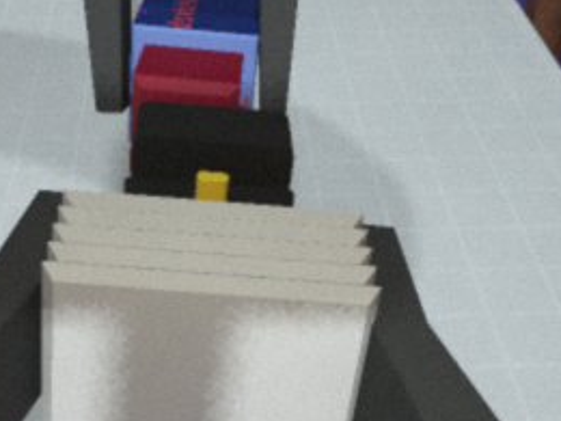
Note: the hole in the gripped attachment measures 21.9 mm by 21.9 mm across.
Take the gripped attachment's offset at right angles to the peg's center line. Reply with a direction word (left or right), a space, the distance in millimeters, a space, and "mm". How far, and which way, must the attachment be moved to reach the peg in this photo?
left 6.1 mm
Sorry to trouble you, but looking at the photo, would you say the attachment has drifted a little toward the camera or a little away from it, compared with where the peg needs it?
toward
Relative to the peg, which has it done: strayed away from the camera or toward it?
toward
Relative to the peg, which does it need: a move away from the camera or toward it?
away
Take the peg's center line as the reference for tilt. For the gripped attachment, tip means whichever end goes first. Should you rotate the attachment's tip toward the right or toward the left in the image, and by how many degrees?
Toward the right, 3°
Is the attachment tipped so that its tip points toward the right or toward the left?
Its tip points toward the left.
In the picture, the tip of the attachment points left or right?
left
